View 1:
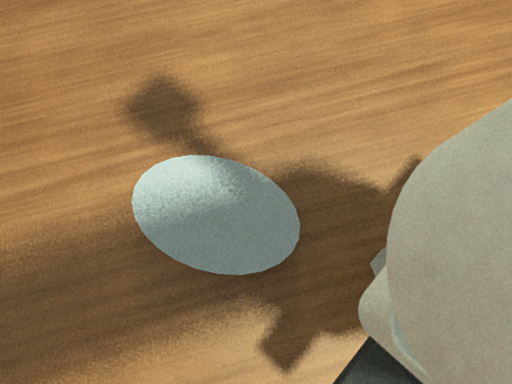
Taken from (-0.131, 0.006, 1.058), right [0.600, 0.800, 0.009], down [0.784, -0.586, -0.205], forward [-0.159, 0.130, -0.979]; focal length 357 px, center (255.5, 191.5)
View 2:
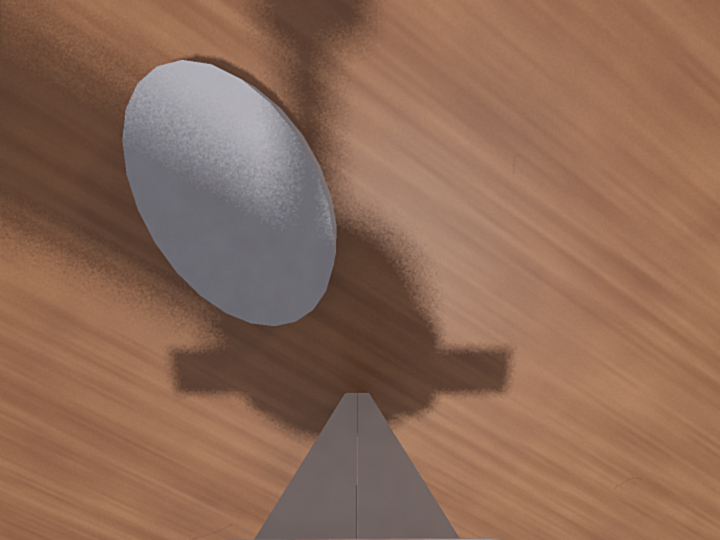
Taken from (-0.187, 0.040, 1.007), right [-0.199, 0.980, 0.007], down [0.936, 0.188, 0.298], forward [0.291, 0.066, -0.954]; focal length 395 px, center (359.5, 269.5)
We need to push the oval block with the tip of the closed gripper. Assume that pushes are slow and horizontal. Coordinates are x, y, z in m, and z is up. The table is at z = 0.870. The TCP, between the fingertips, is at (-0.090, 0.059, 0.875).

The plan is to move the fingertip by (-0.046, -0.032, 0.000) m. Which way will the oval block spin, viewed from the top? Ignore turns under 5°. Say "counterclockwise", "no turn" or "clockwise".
no turn

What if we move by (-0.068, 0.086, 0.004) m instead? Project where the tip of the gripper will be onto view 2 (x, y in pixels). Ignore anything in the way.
(637, 295)
